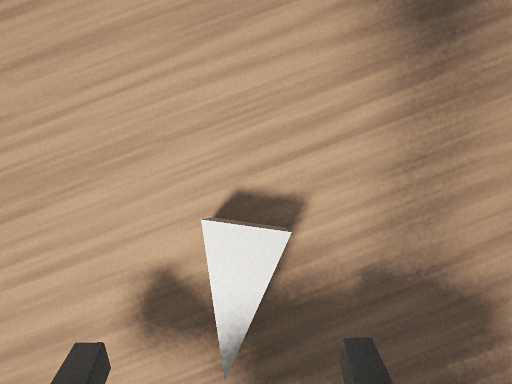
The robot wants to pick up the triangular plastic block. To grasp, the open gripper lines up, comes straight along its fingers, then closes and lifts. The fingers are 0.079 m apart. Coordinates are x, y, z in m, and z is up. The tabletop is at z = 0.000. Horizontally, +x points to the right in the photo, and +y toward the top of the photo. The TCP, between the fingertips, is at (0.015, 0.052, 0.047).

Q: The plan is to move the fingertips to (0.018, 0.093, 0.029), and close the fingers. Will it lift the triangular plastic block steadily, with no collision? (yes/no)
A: yes

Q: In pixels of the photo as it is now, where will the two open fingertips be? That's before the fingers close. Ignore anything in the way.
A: (136, 230) and (339, 227)

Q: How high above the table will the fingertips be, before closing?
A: 0.029 m

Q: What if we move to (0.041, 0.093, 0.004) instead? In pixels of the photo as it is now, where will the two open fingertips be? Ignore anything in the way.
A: (203, 228) and (376, 225)

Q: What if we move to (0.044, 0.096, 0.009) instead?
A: (209, 221) and (386, 219)
